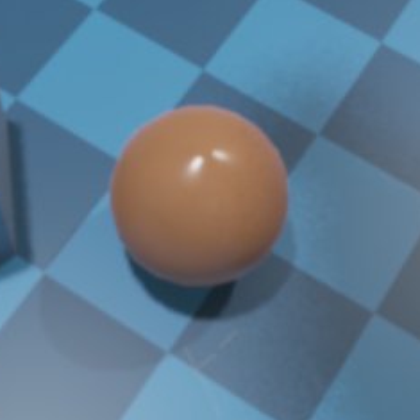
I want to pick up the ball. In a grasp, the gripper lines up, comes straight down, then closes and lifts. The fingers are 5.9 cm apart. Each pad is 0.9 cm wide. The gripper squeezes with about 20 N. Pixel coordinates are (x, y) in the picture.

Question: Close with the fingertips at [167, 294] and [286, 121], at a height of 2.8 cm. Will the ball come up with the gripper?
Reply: Yes
